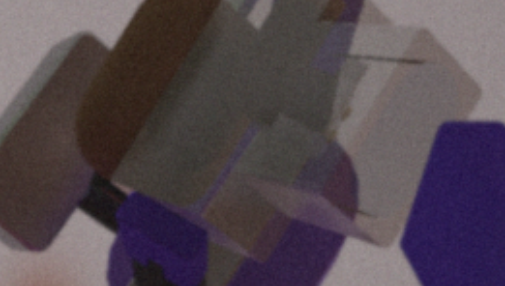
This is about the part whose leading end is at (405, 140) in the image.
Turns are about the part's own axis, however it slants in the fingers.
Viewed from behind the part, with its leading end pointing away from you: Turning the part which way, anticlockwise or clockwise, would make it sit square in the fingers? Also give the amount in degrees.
Anticlockwise, 7°
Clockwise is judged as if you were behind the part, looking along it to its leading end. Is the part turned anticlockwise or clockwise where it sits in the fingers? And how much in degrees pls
Clockwise, 7°
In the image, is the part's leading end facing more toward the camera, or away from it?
Toward
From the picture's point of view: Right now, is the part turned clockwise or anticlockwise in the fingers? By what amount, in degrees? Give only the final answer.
Anticlockwise, 7°
